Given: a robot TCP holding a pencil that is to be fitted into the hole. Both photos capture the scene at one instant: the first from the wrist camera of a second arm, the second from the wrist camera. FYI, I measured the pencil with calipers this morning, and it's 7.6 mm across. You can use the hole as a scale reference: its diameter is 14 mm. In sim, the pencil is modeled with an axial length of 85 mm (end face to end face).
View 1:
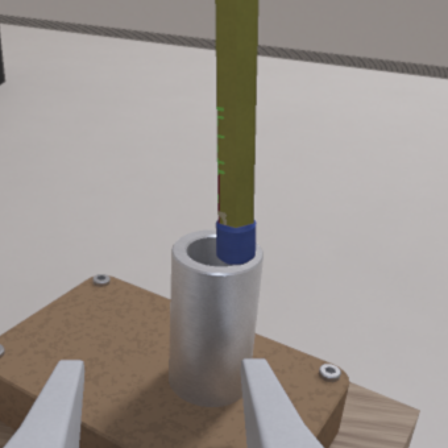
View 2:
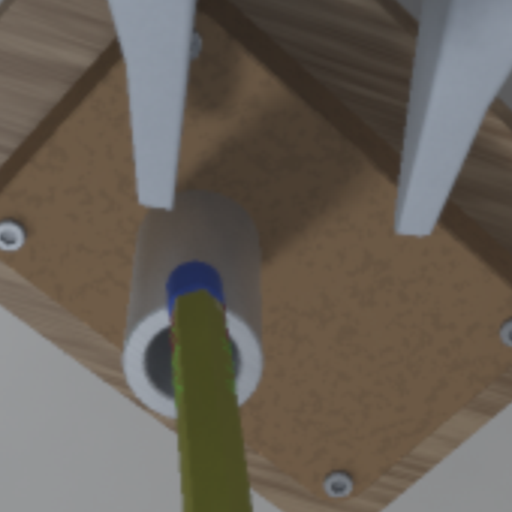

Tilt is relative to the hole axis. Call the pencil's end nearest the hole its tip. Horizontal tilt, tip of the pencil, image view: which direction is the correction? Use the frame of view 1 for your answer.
Left
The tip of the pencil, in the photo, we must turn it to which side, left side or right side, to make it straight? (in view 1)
left
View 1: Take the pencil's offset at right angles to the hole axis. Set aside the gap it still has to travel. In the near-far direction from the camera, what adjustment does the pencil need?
Move it farther from the camera.
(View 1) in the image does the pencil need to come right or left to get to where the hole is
left
